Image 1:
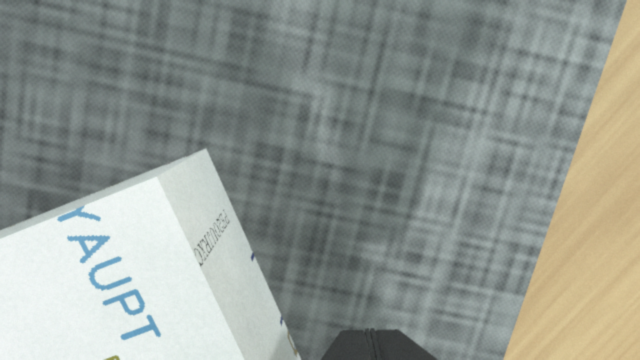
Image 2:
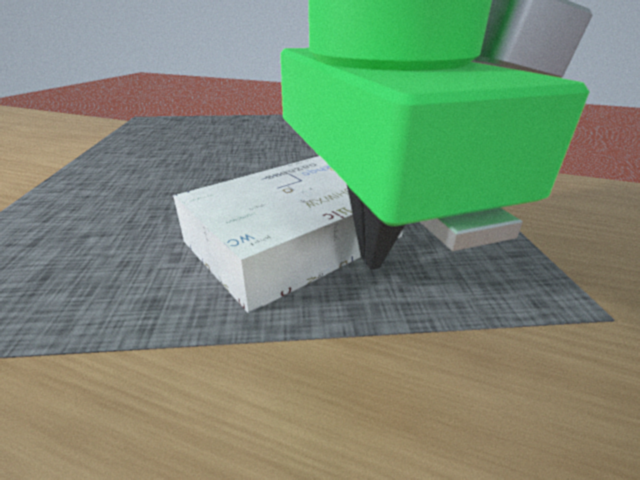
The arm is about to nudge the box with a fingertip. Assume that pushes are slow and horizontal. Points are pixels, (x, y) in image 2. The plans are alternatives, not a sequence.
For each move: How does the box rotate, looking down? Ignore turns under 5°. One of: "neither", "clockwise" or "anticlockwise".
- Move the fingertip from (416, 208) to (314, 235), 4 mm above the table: clockwise
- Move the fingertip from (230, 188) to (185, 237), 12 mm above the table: anticlockwise
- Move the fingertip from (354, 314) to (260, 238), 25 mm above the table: clockwise
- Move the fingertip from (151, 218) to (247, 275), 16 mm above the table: anticlockwise
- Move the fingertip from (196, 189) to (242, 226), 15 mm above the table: anticlockwise
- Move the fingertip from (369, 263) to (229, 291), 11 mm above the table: clockwise
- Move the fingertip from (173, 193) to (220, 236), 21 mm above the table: anticlockwise
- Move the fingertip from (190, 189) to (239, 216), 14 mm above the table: anticlockwise
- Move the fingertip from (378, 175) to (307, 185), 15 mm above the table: anticlockwise
